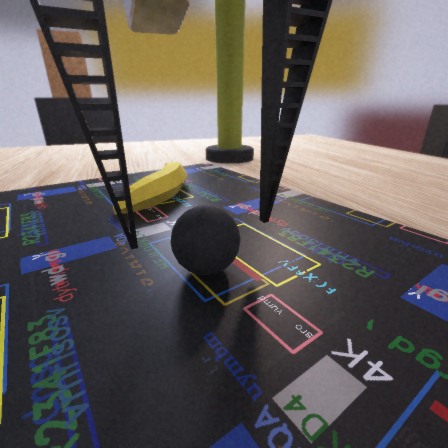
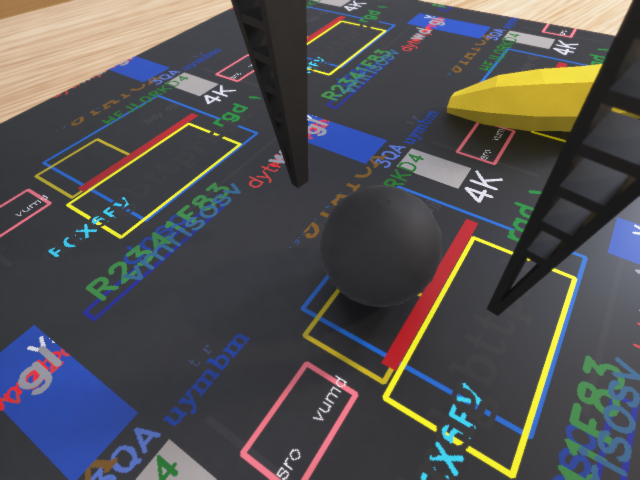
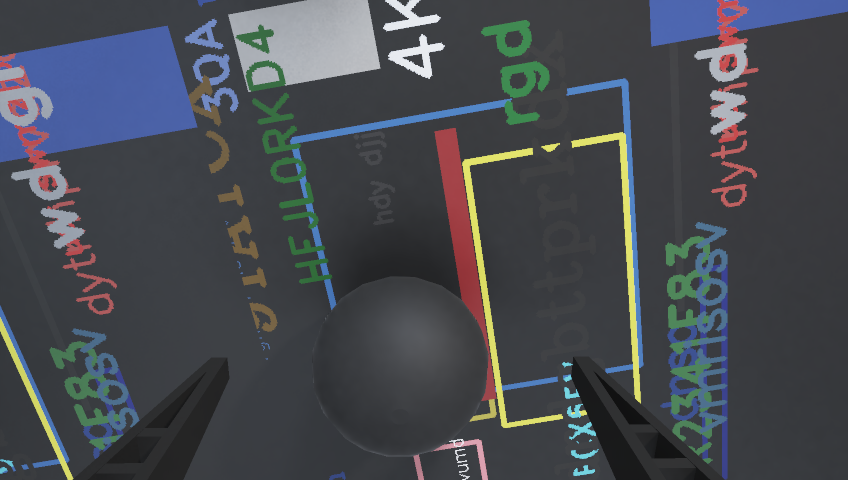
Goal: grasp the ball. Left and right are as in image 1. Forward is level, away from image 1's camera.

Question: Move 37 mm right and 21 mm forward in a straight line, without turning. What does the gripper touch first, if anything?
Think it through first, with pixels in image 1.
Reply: Path of the gripper's tip: [205, 232] to [262, 219]
Height above the table: 25 mm to 25 mm
After 21 mm, a finger hits the ball at [173, 239].
Answer: The ball
